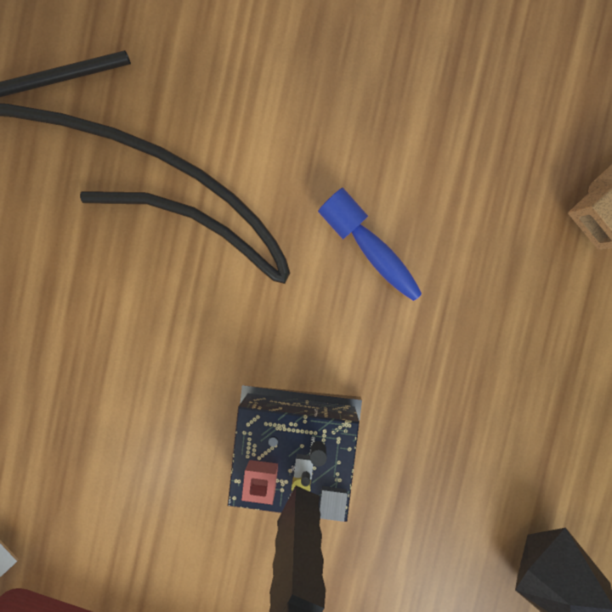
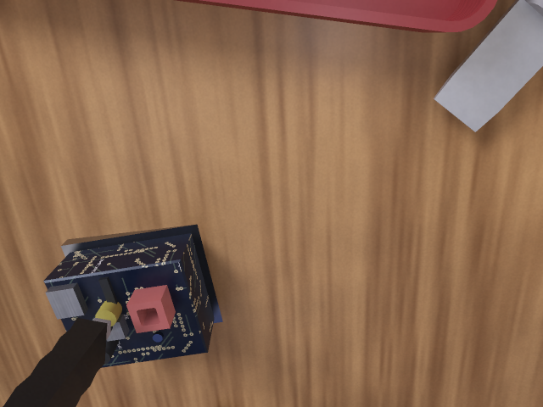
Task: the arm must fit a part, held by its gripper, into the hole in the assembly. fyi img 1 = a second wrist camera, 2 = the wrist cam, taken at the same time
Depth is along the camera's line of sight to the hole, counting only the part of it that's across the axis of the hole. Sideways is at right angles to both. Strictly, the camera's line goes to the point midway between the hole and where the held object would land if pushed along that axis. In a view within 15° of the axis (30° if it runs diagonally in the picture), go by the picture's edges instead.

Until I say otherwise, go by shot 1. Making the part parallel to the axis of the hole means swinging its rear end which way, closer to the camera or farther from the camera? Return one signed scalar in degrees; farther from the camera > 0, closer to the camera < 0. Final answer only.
-4
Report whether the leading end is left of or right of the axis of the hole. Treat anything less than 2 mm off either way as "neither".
right
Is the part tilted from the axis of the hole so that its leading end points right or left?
left
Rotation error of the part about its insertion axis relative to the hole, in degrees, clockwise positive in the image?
+20
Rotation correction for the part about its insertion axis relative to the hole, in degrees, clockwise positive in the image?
-20
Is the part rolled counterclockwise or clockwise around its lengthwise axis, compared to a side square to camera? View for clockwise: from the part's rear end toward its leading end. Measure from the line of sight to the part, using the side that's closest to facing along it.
clockwise
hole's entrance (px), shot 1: [258, 487]
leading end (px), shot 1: [298, 495]
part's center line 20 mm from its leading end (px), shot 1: [297, 537]
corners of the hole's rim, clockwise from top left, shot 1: [251, 477], [268, 480], [266, 497], [249, 494]
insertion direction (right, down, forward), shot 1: [0.04, -0.04, 1.00]
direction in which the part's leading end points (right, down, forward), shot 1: [-0.01, -0.12, 0.99]
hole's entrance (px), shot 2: [148, 316]
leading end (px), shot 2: [102, 326]
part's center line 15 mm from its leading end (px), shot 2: [77, 359]
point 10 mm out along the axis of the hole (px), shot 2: [138, 339]
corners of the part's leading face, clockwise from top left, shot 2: [94, 317], [111, 320], [110, 334], [93, 331]
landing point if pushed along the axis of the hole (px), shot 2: [104, 323]
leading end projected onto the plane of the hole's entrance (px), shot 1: [298, 493]
